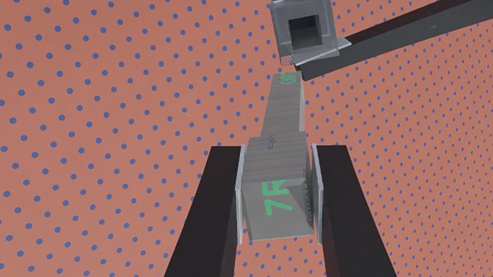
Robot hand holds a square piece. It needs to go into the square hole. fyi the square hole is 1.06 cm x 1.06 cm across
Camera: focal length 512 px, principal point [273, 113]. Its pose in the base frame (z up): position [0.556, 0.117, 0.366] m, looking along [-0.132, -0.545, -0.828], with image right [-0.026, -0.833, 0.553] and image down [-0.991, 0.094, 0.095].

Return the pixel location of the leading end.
[289, 85]
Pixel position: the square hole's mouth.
[305, 32]
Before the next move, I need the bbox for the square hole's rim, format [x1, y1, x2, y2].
[287, 14, 323, 50]
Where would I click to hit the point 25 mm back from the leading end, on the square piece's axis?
[286, 111]
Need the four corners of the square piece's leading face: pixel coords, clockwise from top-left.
[273, 74], [301, 70], [304, 96], [277, 100]
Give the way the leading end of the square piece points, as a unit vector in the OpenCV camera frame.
[0.06, -0.37, 0.93]
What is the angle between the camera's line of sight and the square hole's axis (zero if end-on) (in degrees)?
12
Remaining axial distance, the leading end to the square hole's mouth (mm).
Unclear when looking along the axis: roughly 0 to 13 mm. A look from the side would settle it.
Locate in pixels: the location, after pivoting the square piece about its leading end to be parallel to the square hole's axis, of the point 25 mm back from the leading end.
[290, 110]
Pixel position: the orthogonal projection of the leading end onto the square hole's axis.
[305, 32]
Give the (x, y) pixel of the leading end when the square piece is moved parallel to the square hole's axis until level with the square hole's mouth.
[289, 85]
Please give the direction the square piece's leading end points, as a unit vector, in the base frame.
[0.24, -0.59, -0.77]
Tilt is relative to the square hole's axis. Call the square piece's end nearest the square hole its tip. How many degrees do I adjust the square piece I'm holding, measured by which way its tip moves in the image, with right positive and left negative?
-3°
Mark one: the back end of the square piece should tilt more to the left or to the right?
right
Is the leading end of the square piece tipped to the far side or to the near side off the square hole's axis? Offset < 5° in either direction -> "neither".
neither
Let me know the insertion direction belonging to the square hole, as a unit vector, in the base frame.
[0.23, -0.55, -0.80]
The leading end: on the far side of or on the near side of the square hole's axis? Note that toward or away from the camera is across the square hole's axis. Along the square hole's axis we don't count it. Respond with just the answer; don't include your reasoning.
Far side
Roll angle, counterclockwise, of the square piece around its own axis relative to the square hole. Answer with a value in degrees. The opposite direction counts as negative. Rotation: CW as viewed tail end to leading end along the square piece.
-2
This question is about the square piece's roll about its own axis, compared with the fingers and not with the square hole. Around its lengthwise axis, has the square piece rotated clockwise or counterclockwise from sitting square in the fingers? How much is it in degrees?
8° counterclockwise
